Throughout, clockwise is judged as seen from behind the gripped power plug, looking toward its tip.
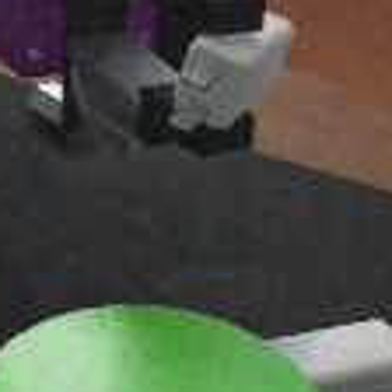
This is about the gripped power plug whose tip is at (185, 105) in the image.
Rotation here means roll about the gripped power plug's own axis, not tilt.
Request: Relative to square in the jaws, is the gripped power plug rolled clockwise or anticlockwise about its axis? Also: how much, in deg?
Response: 15° anticlockwise
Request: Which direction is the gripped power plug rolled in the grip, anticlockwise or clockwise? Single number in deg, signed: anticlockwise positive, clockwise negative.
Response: 15
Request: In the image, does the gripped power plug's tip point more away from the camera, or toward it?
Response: Toward
